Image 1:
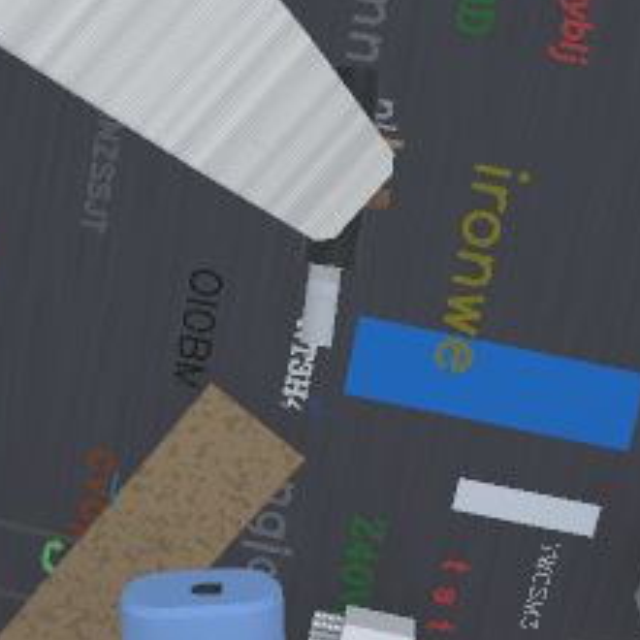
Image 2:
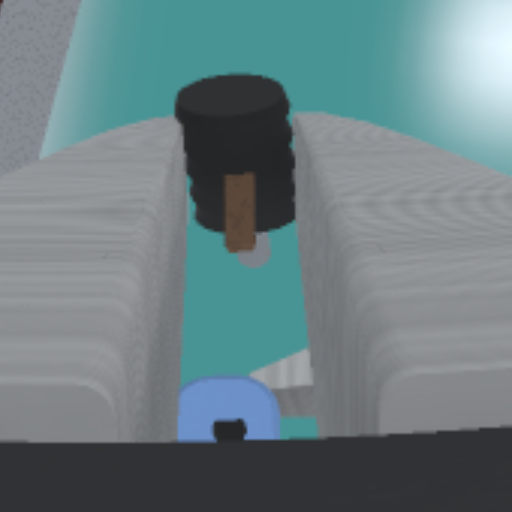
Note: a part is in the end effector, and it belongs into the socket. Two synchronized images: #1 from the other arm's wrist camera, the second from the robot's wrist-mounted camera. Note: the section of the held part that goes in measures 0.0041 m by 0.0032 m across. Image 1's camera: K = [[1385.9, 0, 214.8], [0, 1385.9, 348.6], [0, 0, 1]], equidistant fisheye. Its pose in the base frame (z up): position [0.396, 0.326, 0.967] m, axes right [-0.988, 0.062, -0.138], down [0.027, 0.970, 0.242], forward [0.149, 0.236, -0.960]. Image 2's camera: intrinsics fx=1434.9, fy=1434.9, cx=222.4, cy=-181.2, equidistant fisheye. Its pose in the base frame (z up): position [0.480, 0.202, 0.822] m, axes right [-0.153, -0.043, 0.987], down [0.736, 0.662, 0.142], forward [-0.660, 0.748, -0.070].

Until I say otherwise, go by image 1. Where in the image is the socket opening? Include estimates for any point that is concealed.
(210, 588)
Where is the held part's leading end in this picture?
(318, 344)
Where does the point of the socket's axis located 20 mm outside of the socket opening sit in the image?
(201, 419)
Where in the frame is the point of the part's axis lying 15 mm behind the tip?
(336, 207)
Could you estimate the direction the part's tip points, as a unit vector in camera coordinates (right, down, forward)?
[-0.13, 0.99, 0.09]
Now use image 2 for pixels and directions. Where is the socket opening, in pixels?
(229, 429)
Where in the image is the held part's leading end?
(254, 254)
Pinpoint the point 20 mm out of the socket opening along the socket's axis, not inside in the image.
(222, 380)
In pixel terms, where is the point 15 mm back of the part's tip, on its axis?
(242, 179)
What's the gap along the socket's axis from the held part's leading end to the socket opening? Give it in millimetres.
28.5 mm
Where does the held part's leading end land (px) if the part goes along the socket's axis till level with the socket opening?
(259, 339)
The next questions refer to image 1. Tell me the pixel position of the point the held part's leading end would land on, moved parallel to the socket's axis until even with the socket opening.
(327, 594)
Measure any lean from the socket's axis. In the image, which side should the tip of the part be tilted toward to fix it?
Right
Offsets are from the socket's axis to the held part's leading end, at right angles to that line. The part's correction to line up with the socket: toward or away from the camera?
Away
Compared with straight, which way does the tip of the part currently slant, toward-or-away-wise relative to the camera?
Toward the camera
